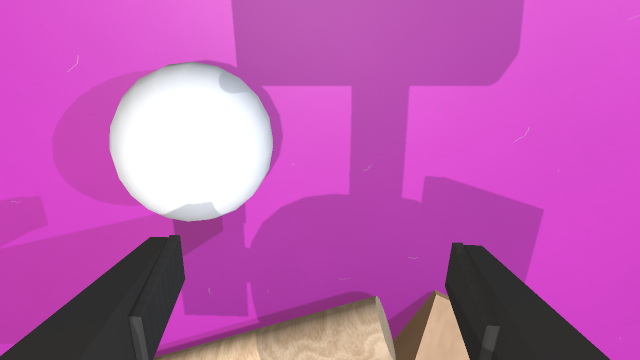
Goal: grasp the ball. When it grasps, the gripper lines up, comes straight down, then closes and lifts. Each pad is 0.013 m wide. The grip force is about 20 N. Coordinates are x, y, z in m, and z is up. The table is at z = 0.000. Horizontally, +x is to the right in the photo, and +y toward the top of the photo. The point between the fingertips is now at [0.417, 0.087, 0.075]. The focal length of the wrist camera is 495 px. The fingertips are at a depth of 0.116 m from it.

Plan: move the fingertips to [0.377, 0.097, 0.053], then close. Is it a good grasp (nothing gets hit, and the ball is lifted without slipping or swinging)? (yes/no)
no
